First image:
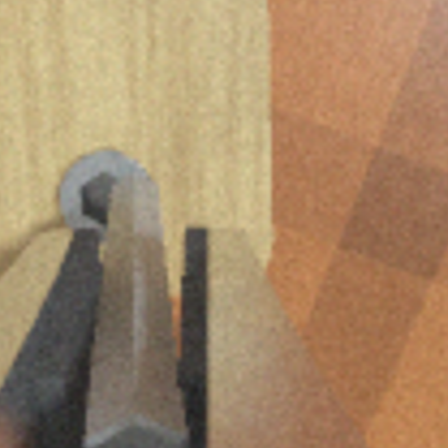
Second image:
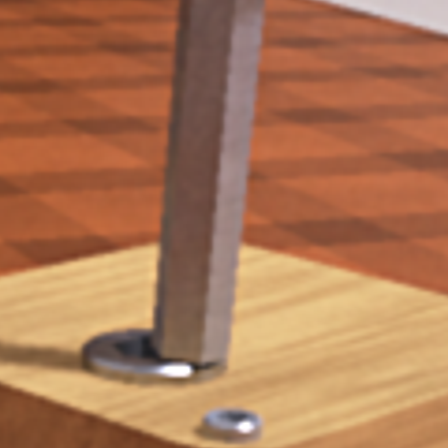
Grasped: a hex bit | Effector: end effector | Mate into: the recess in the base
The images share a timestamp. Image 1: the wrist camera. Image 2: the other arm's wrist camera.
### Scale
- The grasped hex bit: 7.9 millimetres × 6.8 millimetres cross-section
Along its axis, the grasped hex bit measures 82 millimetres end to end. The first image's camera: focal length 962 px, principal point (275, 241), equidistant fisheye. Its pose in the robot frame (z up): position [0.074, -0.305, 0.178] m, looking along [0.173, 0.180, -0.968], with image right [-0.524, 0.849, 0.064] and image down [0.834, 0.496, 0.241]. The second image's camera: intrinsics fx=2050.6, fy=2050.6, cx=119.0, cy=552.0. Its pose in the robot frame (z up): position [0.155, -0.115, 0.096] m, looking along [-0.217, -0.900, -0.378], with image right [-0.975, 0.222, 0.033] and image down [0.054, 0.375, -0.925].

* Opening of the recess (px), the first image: (105, 199)
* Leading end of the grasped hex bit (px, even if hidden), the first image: (135, 197)
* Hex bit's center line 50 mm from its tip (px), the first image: (135, 308)
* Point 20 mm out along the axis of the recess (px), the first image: (88, 230)
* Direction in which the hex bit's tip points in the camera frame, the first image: [-0.14, -0.26, 0.96]
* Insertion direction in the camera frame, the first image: [-0.06, -0.24, 0.97]
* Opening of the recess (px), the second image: (153, 348)
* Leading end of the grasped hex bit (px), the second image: (189, 353)
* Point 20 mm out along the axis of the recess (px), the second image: (162, 145)
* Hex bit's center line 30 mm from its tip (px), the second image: (217, 44)
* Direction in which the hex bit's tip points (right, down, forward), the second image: [-0.07, 0.89, 0.44]
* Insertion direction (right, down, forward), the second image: [-0.03, 0.93, 0.38]
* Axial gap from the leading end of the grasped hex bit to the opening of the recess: 0.4 mm
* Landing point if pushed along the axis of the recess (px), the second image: (189, 357)
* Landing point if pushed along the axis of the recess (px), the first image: (135, 196)
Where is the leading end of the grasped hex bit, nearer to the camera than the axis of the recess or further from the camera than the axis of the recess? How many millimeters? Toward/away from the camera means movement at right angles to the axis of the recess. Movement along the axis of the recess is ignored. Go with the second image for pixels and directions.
Nearer, 2.9 mm
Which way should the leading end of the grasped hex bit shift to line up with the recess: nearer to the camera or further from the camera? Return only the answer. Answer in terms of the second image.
Further
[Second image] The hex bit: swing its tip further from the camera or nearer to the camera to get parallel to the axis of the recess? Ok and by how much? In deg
Nearer, 4 deg
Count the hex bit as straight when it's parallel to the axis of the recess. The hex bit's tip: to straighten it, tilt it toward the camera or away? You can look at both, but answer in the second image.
Toward, by 4°.
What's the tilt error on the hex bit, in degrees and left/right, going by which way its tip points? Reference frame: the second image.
2° left
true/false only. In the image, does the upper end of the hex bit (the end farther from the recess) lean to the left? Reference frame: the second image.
false
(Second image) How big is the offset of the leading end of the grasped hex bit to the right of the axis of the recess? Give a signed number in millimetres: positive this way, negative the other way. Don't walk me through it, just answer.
3.5
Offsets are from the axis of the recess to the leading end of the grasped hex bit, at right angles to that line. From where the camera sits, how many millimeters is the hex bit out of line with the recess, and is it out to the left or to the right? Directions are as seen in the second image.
3.5 mm, to the right
